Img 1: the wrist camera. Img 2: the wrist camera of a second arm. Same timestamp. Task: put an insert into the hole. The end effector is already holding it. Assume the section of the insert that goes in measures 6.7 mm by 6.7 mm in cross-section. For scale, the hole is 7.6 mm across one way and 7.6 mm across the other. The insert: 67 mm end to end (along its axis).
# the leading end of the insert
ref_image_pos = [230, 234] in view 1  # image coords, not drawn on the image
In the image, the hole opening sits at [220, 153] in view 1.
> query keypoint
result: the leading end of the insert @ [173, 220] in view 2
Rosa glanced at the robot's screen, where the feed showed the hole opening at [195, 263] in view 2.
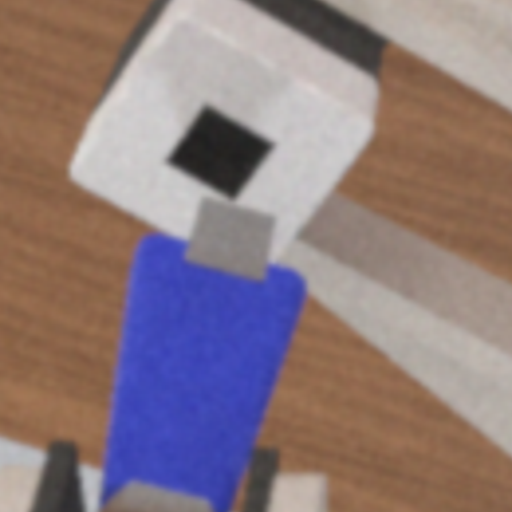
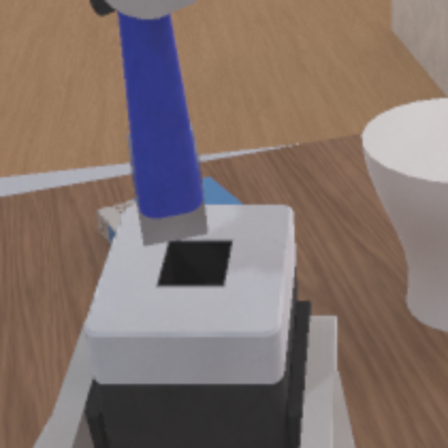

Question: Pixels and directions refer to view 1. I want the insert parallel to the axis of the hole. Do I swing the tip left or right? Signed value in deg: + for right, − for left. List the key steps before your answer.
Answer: Tip at [230, 234]
30 mm back along its center line: [172, 473]
If it were straight, that would be at [172, 473]
The difference has a component of 0.0 px left
At about 14.15 px/mm, that's 0.0 / 14.15 = 0.0 mm
Its back end leans asin(0.0 / 30) = 0° that way
Answer: 0
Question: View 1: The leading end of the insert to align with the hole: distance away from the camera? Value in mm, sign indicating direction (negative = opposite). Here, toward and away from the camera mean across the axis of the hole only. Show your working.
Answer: View 1: tip at [230, 234], hole at [220, 153]
View 2: tip at [173, 220], hole at [195, 263]
Let g be the gap along the axis, d the offset away from view 1's camera, and s the offset to the right in view 1
s ≈ 2.7 mm
In view 1 it looks 6.5 mm out along the axis: 0.54 g + 0.84 d - 0.01 s = 6.5
In view 2 it looks 4.8 mm out along the axis: 0.73 g - 0.05 d - 0.68 s = 4.8
Solving: g = 9.2 mm, d = 1.8 mm
Answer: -1.8
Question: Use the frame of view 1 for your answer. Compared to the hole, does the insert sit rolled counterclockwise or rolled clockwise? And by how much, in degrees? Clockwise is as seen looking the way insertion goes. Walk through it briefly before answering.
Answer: Across its tip, its midline runs from [193, 224] to [267, 245]
Matched to the hole, that would run from [197, 216] to [263, 253]
So it's rolled about 16° counterclockwise
Answer: Counterclockwise, 16°
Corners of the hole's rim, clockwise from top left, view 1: [205, 102], [277, 144], [234, 202], [162, 162]
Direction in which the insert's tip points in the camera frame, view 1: [0.03, -0.42, 0.91]
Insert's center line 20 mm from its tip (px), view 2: [150, 61]
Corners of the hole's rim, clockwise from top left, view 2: [168, 240], [233, 240], [224, 287], [155, 287]
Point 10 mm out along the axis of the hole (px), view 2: [186, 195]
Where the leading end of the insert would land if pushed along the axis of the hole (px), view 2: [181, 283]
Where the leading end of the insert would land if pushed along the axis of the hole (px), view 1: [244, 178]
